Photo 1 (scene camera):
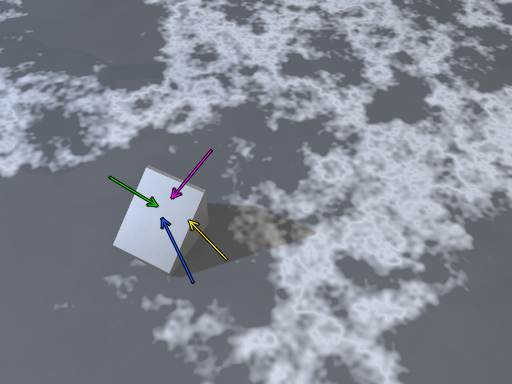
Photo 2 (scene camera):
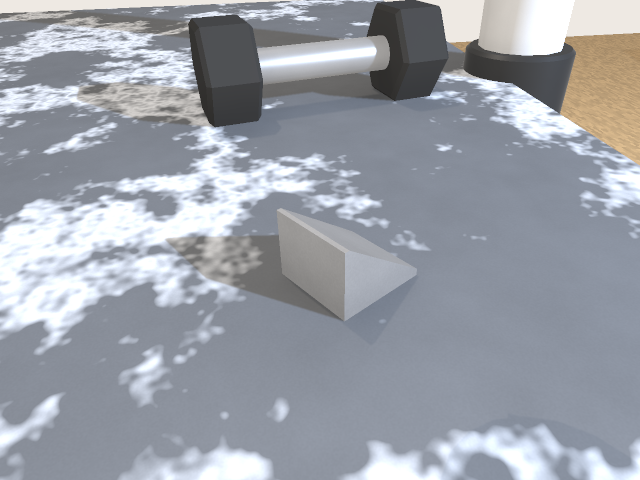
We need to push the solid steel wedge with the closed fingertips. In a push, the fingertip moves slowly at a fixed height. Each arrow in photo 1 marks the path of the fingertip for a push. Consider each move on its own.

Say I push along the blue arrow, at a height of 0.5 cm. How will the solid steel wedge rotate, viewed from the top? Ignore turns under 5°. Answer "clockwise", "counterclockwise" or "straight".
clockwise

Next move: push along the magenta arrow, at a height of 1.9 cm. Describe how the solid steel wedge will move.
It slides along with almost no turn.
